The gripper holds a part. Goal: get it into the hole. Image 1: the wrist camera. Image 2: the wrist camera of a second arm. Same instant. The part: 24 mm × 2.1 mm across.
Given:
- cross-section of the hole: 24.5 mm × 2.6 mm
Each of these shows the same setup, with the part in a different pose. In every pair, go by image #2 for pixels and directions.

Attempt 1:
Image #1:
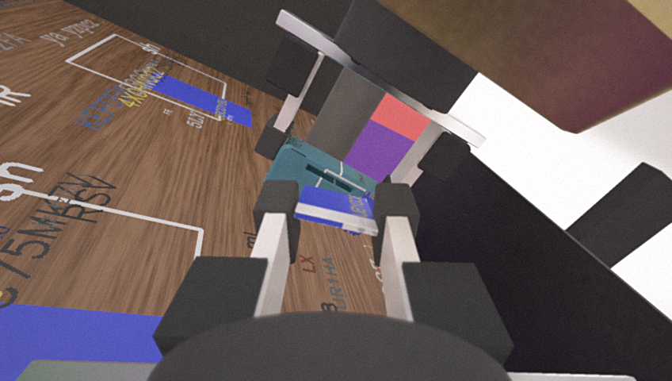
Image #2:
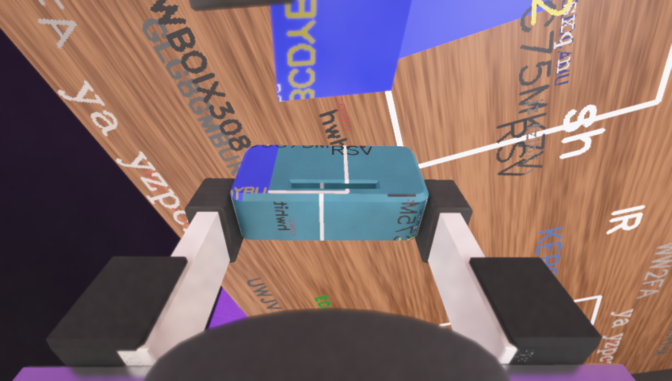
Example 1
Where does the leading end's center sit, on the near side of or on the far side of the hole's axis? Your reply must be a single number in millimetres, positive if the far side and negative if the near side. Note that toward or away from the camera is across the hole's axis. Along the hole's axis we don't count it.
-5.7
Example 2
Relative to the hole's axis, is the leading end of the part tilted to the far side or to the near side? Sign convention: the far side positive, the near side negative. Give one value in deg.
+8
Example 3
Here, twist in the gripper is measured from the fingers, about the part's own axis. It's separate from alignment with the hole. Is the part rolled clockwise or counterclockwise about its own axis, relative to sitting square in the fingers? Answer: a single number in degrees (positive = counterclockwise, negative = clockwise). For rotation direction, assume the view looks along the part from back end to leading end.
-12
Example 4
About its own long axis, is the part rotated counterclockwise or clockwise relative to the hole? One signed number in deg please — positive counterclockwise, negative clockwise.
+16
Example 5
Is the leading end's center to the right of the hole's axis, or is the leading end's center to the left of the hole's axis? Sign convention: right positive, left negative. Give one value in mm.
+0.1

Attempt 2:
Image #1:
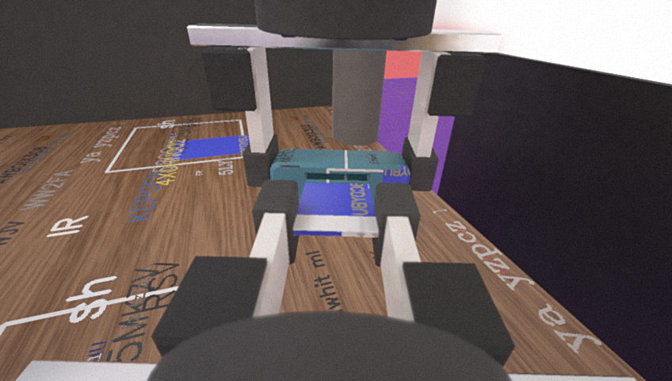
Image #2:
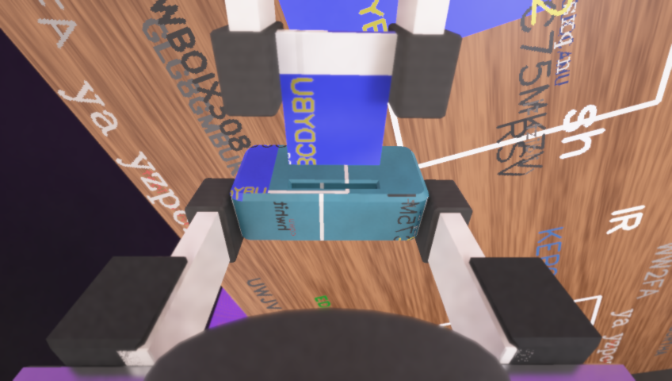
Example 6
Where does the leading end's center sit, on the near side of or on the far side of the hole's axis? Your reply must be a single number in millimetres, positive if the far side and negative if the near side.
0.0
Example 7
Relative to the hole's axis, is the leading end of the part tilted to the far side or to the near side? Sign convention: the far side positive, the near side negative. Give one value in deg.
0
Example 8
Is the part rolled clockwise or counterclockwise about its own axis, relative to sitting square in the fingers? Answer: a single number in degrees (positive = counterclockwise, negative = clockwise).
0
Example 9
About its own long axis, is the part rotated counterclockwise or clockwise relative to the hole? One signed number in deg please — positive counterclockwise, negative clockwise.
0
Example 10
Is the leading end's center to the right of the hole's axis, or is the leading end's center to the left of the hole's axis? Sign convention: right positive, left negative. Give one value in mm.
0.0

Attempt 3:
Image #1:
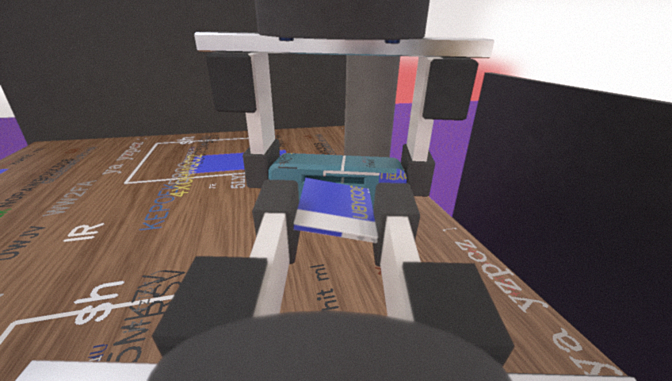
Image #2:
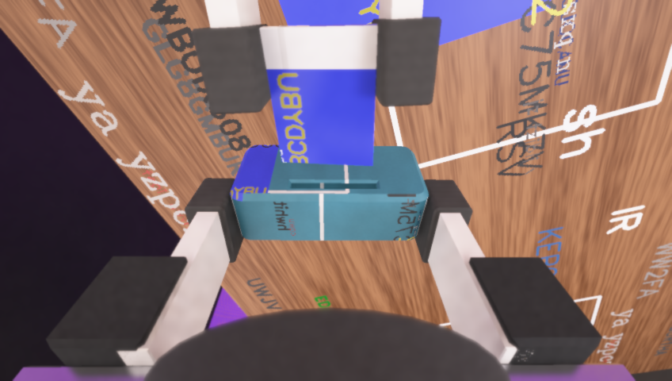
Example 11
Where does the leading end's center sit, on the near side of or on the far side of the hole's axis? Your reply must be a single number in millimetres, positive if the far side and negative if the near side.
-0.9
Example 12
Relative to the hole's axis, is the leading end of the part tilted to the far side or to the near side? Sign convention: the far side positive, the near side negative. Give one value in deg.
-4
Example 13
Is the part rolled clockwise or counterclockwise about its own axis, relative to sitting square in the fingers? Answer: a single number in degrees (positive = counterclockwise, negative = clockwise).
-9
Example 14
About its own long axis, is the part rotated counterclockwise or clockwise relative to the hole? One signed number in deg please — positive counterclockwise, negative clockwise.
-9
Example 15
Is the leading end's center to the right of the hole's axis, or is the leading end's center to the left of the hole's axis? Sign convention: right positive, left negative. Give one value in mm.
-1.9

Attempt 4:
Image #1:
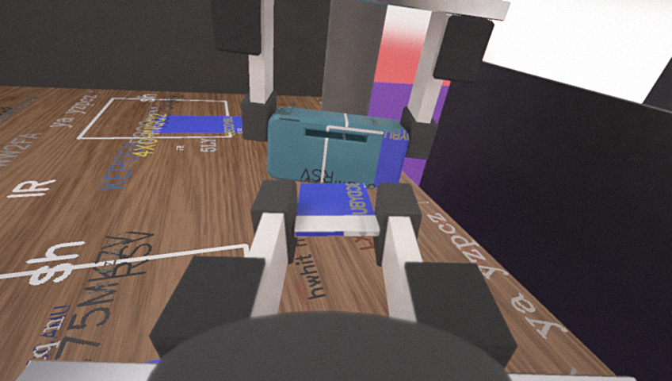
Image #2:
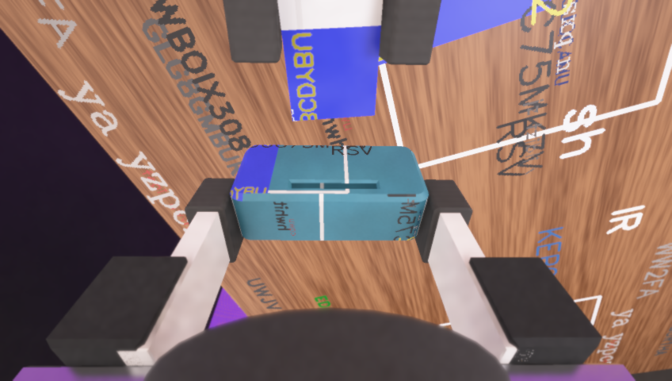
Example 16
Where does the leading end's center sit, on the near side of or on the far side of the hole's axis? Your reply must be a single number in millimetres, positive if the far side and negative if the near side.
+15.3
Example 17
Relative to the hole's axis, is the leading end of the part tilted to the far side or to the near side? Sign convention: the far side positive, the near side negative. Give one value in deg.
0
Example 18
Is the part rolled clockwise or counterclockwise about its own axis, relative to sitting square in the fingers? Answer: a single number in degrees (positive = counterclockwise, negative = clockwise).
0
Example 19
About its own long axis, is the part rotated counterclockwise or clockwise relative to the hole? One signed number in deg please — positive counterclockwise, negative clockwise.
+6
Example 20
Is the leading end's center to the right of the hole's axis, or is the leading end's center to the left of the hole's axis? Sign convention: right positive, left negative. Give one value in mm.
-0.4

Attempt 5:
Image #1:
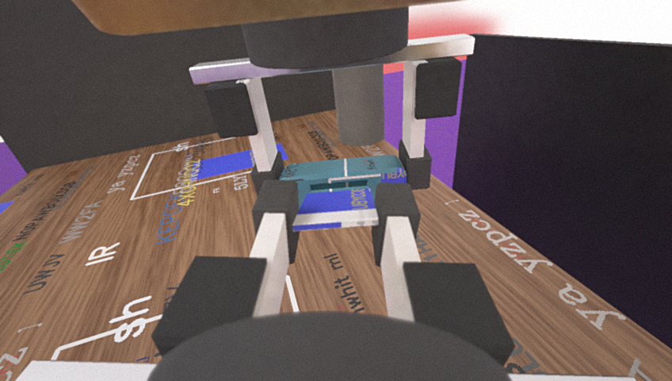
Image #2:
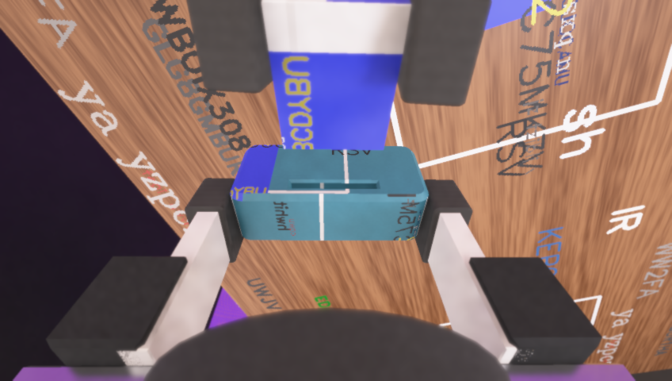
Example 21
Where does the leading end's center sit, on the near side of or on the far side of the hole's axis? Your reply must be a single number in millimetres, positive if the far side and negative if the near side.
-3.8
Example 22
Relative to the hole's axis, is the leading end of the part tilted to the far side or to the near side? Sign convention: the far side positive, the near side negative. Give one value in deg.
+11
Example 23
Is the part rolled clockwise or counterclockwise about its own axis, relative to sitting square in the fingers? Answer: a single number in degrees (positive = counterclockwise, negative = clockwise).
+7
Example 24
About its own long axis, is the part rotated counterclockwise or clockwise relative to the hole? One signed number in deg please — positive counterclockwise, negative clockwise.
0
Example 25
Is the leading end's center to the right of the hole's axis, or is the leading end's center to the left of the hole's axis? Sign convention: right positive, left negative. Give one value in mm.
-0.3

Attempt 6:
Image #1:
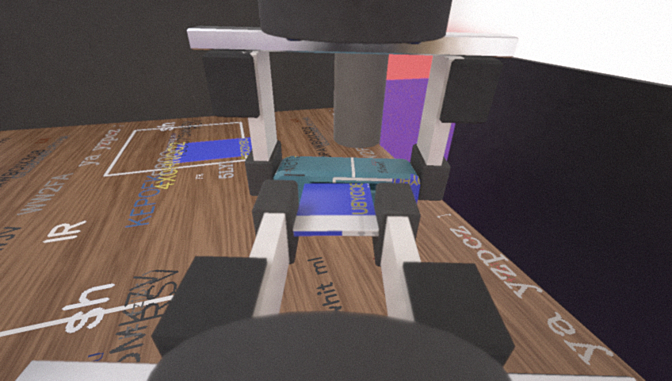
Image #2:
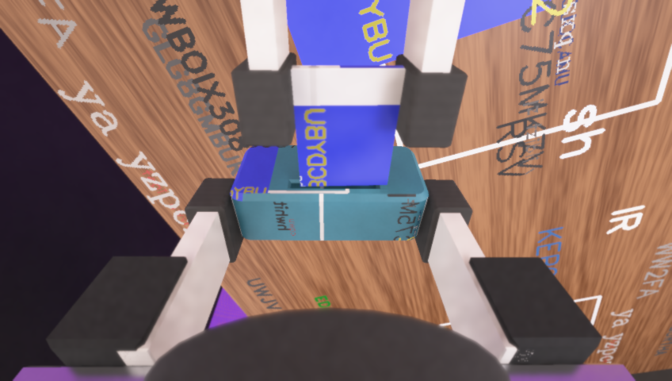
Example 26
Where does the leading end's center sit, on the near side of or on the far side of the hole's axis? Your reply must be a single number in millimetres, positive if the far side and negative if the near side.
-0.7
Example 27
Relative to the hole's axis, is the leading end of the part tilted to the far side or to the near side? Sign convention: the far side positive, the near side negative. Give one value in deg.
0
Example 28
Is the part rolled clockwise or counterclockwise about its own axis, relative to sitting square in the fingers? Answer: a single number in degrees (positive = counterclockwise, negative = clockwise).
+2
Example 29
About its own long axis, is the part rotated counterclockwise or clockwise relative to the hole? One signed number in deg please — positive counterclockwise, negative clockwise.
+2
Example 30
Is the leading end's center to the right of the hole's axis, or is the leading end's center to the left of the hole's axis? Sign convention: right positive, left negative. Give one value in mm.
+2.8
